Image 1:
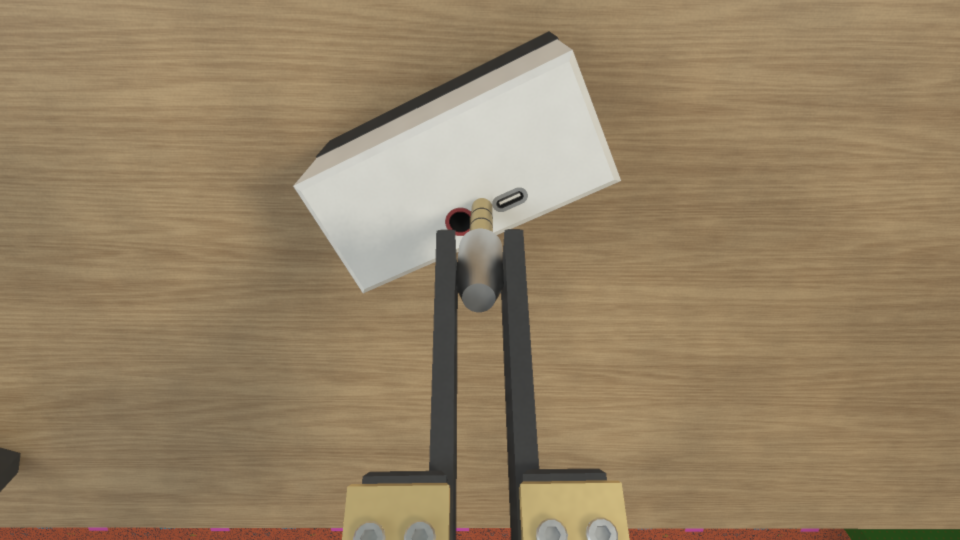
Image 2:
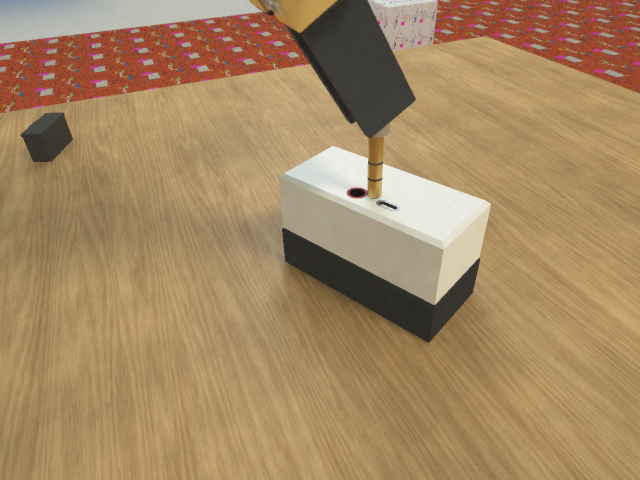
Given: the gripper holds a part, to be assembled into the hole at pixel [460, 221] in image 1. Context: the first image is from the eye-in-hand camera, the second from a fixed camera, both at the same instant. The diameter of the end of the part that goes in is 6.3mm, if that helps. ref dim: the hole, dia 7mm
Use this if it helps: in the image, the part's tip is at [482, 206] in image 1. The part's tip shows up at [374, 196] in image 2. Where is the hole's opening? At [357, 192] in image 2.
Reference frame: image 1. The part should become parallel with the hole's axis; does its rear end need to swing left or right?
right
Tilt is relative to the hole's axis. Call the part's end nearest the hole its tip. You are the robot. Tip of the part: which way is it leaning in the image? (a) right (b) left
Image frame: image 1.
a
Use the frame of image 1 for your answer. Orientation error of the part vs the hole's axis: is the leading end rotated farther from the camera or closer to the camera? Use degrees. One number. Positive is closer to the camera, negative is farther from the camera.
0
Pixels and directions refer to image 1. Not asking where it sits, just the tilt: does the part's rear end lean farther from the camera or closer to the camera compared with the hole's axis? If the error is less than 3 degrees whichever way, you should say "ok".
ok
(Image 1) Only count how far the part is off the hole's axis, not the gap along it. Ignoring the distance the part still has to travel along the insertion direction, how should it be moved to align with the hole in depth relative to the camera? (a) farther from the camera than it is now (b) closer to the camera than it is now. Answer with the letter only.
a
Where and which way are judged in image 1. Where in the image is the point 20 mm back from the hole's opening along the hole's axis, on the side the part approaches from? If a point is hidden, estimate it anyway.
[459, 249]
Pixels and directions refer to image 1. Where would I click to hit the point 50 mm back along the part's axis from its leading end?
[479, 286]
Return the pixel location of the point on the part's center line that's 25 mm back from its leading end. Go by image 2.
[375, 143]
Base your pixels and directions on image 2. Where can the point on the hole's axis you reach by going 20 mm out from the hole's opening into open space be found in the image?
[358, 152]
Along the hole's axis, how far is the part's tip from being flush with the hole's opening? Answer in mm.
1 mm
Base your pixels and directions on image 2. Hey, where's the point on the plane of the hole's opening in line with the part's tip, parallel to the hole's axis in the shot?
[374, 197]
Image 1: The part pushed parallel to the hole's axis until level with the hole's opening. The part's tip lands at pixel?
[482, 206]
